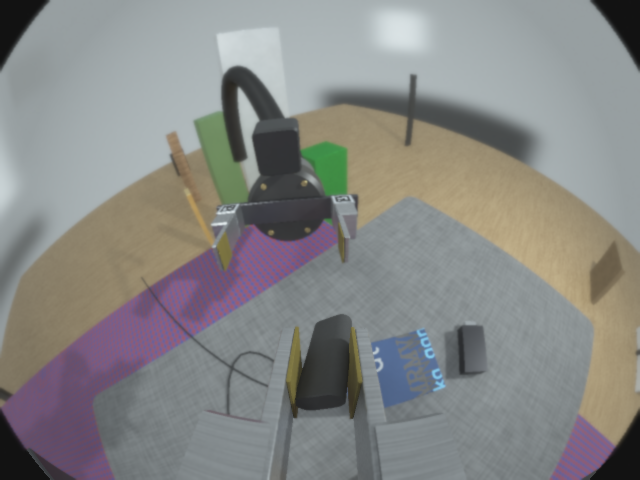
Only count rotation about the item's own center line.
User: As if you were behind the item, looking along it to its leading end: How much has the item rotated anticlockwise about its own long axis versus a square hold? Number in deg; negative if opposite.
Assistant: 29
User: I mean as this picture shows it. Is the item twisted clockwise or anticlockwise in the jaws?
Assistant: anticlockwise
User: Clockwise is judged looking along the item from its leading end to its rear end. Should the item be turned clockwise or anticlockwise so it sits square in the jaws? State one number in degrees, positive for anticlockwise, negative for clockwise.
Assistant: 29
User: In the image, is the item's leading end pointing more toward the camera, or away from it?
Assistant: away
